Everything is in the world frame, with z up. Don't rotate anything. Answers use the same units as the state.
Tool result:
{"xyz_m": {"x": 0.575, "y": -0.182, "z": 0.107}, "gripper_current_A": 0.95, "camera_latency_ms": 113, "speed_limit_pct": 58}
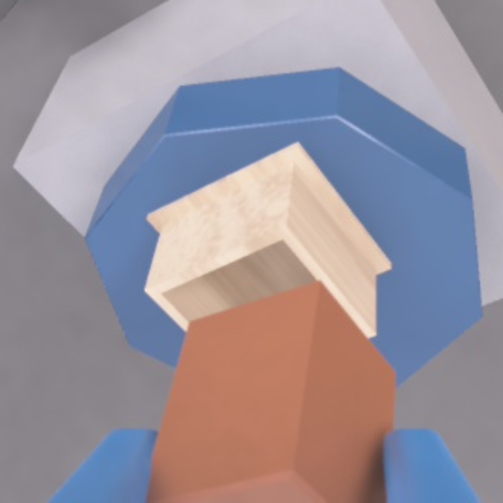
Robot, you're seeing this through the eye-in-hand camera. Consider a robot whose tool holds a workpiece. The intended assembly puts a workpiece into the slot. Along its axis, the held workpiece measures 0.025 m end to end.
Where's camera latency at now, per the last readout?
113 ms
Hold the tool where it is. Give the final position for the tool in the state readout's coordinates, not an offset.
{"x": 0.575, "y": -0.182, "z": 0.107}
